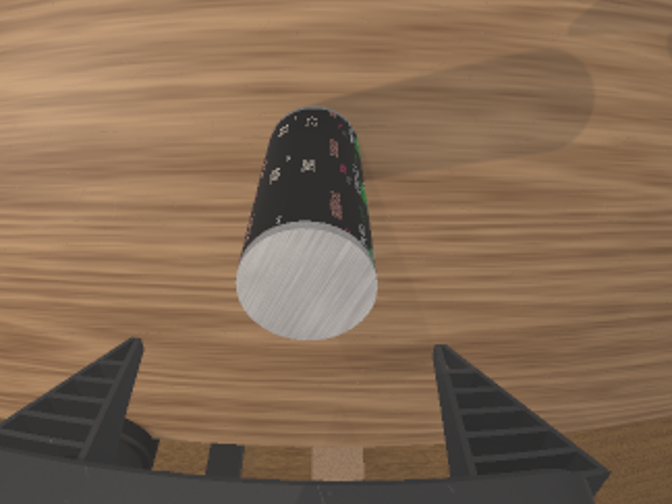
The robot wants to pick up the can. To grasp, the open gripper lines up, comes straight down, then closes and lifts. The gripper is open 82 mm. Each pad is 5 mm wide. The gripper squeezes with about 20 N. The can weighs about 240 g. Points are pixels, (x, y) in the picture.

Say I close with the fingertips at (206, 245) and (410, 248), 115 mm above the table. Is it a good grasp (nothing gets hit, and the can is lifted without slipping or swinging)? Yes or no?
Yes
